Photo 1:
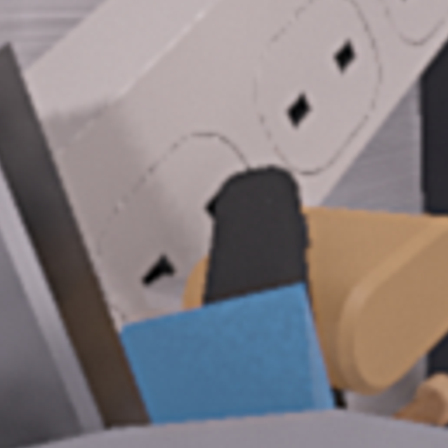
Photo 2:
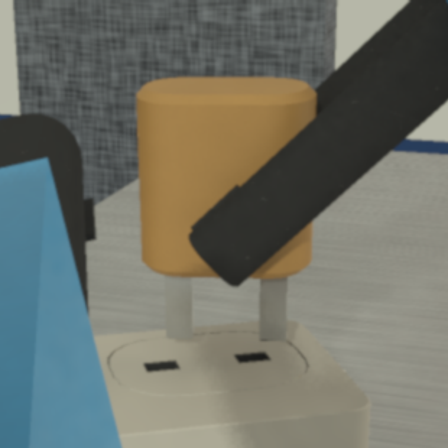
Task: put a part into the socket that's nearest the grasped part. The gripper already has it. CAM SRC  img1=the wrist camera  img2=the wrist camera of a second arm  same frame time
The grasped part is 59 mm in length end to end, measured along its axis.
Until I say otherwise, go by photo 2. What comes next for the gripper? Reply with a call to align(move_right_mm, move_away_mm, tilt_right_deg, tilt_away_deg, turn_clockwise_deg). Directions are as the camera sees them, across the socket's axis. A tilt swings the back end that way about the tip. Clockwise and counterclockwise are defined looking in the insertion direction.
align(-4.6, -3.3, 0, 2, -19)
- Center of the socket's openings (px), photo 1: (190, 238)
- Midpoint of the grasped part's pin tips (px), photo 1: (194, 265)
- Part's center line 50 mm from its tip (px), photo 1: (376, 296)
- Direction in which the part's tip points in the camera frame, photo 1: [-0.75, -0.08, 0.66]
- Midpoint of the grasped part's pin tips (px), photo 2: (226, 337)
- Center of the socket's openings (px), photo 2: (207, 361)
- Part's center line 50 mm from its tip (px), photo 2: (225, 128)
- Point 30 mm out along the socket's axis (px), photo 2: (206, 239)
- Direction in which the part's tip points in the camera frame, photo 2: [0.02, 0.90, 0.43]
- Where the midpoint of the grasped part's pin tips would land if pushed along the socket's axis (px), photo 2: (226, 356)
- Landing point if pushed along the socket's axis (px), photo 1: (180, 262)
